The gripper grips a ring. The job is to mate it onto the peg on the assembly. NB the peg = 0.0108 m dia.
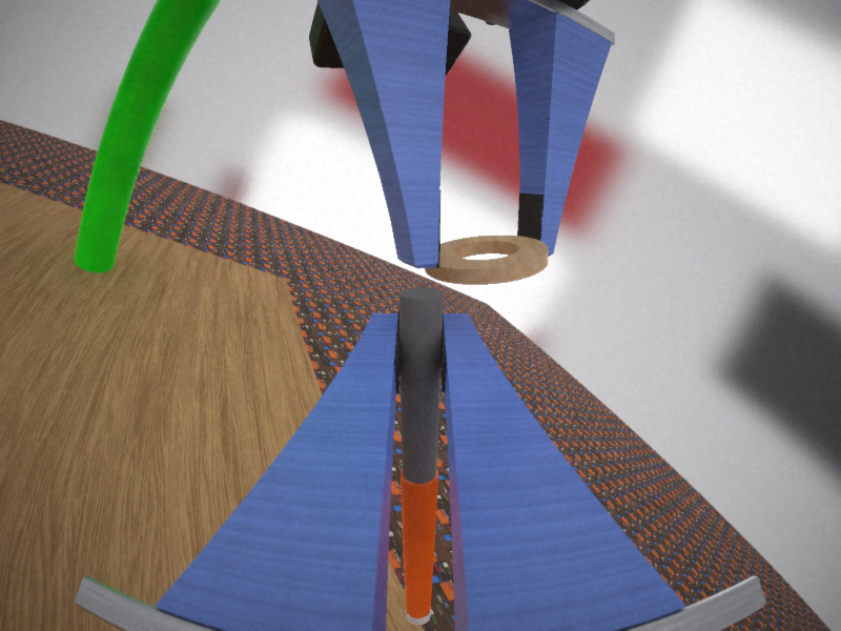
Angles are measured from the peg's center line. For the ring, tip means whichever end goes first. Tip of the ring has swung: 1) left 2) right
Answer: 2

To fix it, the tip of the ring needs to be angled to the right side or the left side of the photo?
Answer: It needs to be angled to the left side.

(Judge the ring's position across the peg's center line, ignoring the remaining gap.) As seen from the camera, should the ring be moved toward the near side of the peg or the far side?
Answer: near

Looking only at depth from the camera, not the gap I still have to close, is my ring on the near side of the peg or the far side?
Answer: It's on the far side.
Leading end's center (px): (486, 263)
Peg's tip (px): (420, 292)
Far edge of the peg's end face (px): (423, 287)
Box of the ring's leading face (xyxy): [425, 247, 548, 285]
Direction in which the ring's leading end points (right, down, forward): [0.13, 0.90, 0.41]
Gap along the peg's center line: 3.4 mm
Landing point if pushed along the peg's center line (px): (485, 274)
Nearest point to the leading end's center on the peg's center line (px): (421, 279)
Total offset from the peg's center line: 29.1 mm
